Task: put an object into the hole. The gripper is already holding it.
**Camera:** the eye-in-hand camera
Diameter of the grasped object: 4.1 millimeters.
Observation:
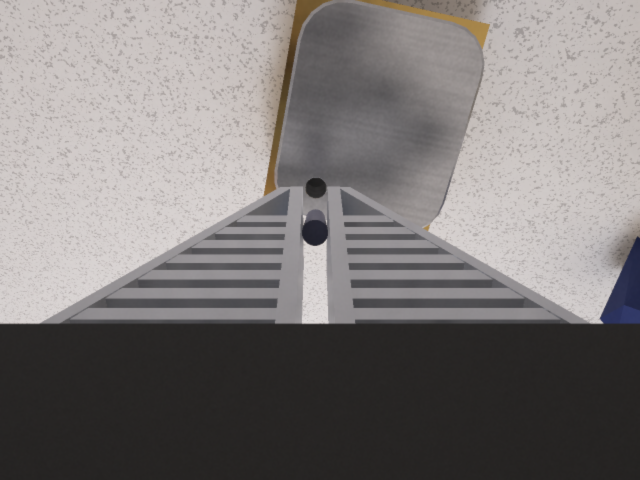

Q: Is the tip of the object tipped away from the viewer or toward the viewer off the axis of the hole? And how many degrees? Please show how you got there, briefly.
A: If it were straight, the object would be seen about 19° from end-on
It's seen about 4° from end-on
Its tail end leans 19 - 4 = 15° toward the viewer, so its tip points away from the viewer
Answer: away, 15°
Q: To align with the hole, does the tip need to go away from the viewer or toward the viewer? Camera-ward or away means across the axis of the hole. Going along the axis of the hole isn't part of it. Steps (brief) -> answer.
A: Tip at (315, 218), hole at (315, 188)
Gap along the axis ≈ 20.3 mm
Pushed straight in, it lands at (315, 192)
Its miss has a component of 4.3 px away from the viewer
Scale that way ≈ 3.84 px/mm
Offset = 4.3 / 3.84 = 1.1 mm
Answer: toward
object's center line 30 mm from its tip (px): (315, 232)
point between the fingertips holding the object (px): (315, 228)
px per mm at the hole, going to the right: 4.0
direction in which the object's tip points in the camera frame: [0.00, -0.11, 0.99]
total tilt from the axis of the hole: 15°
